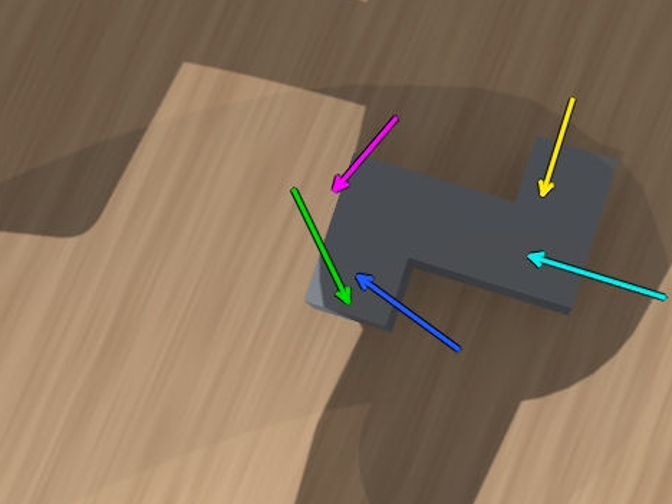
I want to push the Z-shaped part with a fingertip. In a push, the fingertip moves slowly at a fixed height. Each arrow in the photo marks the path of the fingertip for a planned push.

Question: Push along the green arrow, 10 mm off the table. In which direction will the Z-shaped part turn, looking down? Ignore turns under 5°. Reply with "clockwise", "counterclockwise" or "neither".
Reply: counterclockwise
